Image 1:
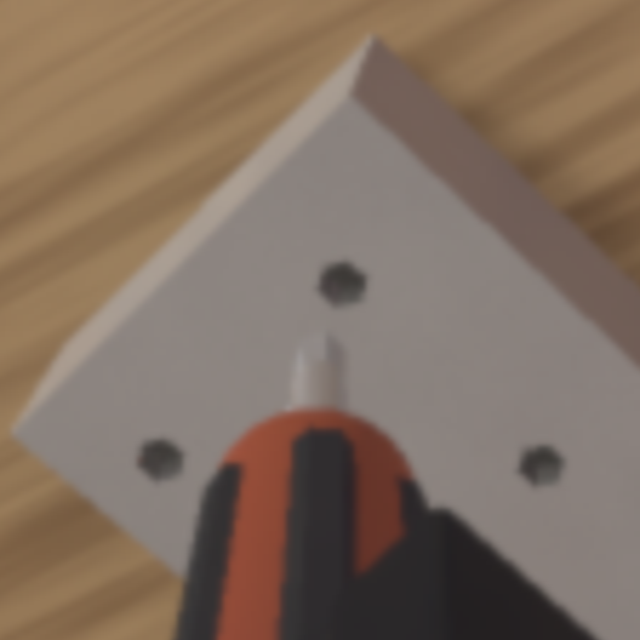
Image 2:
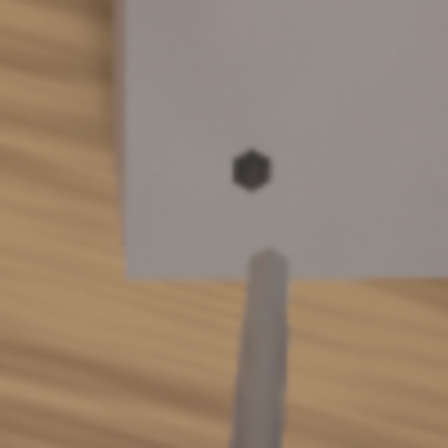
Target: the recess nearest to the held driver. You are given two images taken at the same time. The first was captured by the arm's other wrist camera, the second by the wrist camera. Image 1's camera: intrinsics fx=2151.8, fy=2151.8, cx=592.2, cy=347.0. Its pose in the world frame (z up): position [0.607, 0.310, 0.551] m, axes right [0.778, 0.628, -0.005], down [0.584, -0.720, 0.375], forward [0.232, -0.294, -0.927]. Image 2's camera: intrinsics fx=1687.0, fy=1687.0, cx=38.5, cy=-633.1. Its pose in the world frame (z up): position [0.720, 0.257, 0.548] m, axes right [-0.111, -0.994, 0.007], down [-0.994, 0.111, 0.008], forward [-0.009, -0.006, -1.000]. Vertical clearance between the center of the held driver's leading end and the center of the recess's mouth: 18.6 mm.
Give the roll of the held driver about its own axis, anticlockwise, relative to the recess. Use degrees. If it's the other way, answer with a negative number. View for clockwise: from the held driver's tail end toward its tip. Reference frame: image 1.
0
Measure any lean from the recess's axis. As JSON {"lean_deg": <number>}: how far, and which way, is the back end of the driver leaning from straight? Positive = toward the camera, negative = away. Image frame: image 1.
{"lean_deg": 10}
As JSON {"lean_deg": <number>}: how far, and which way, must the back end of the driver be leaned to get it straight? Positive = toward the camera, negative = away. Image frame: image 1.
{"lean_deg": -10}
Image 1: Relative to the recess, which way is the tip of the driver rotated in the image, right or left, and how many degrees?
Left, 4 degrees
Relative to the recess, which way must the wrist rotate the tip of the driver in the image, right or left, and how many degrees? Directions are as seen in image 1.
Right, 4 degrees
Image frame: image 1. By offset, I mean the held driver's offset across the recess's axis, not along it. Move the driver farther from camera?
Yes
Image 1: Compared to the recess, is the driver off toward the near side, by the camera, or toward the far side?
Toward the near side, 0.8 mm.
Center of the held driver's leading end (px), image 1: (320, 355)
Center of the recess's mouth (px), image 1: (342, 284)
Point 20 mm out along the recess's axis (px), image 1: (314, 369)
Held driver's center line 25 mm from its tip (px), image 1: (317, 439)
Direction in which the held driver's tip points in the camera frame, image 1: [-0.11, -0.24, 0.97]
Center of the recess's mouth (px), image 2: (251, 170)
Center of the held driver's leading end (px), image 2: (269, 267)
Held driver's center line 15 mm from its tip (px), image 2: (262, 363)
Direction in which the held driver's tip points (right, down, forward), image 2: [0.18, -0.03, 0.98]
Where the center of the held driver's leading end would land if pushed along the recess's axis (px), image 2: (244, 173)
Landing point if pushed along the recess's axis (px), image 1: (345, 277)
